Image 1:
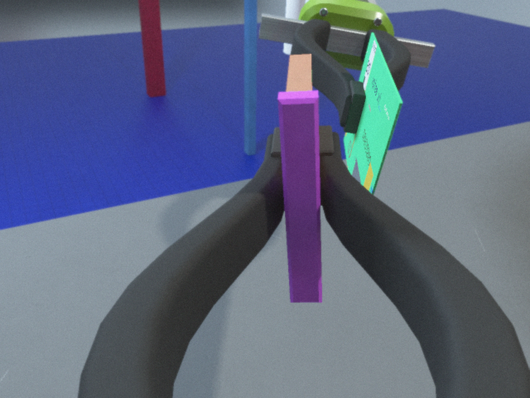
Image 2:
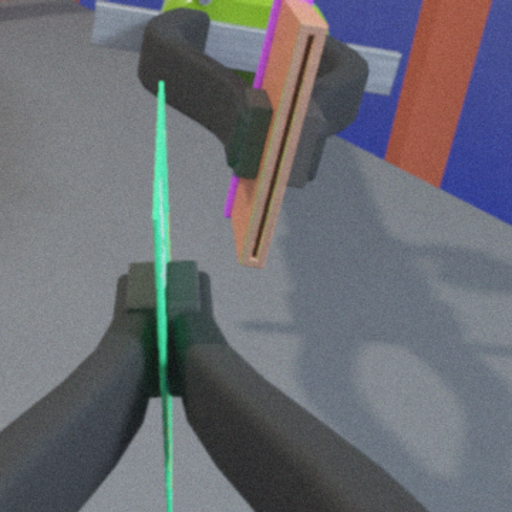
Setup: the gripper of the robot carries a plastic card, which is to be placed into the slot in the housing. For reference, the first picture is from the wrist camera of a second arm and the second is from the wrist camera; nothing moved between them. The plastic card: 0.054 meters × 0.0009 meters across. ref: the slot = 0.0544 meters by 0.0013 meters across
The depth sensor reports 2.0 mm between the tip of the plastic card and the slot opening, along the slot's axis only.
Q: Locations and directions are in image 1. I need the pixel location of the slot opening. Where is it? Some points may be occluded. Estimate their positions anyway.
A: [303, 144]
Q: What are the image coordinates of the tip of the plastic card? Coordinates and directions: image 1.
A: [378, 176]
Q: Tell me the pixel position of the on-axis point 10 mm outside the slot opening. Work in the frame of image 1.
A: [304, 131]
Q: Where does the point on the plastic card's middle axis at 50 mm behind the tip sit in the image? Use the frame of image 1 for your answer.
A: [364, 118]
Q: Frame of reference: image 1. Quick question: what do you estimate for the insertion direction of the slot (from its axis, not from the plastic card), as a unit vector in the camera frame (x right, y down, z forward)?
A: [-0.08, 0.51, -0.85]
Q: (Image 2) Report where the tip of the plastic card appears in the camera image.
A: [165, 195]
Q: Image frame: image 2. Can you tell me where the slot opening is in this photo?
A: [280, 154]
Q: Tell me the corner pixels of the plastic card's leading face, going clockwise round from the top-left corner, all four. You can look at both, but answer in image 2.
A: [159, 87], [163, 87], [171, 291], [167, 291]
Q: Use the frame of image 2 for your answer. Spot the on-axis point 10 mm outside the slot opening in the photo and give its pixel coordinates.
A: [285, 167]
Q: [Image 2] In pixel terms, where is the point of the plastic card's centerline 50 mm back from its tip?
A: [164, 283]
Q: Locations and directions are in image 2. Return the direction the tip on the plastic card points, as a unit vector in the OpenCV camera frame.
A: [0.07, -0.47, 0.88]
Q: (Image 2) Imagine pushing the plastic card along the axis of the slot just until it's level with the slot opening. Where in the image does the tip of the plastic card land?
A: [166, 192]
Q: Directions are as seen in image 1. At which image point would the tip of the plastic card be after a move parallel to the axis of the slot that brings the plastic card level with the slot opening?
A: [378, 179]
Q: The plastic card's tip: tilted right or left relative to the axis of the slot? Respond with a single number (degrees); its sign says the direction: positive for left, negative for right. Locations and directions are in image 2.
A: 0
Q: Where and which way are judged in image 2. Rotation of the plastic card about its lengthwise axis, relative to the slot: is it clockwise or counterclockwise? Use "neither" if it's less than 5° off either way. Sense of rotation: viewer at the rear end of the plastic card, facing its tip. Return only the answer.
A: Counterclockwise
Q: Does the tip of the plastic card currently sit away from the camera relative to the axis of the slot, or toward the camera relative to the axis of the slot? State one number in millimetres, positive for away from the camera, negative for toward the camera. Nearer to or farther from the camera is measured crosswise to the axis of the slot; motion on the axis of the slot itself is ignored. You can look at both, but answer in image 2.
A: +4
